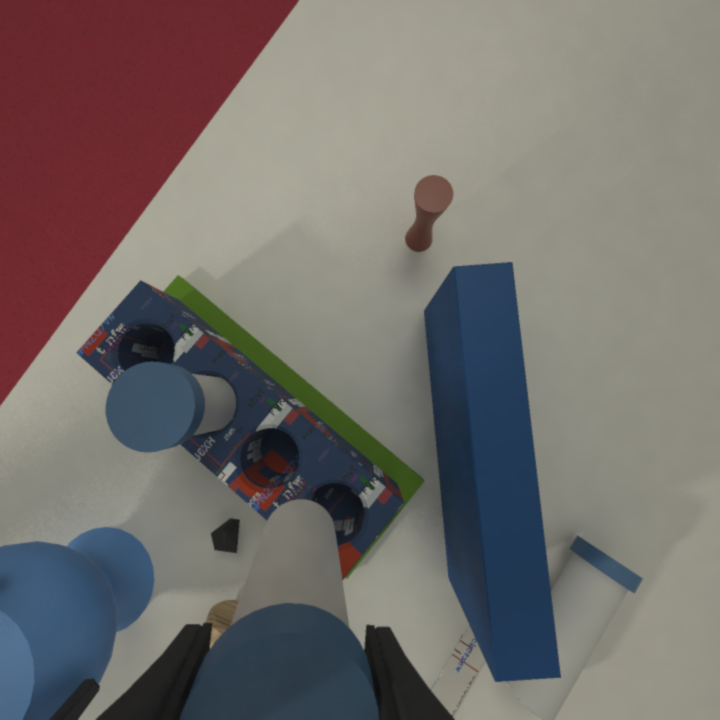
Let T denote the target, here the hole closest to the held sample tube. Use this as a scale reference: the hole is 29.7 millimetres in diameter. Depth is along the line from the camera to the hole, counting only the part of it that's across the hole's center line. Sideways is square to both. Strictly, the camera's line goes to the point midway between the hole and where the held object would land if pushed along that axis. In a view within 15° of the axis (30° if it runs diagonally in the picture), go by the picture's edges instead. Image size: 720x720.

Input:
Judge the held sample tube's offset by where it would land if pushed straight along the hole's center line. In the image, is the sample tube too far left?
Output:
Yes
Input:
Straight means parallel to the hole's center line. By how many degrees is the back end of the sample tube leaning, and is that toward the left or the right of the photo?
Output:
8.0°, toward the right.
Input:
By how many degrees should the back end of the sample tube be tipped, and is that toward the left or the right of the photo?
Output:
8.0°, toward the left.
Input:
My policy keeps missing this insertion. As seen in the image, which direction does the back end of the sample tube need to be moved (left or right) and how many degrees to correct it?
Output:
Left, 8.0 degrees
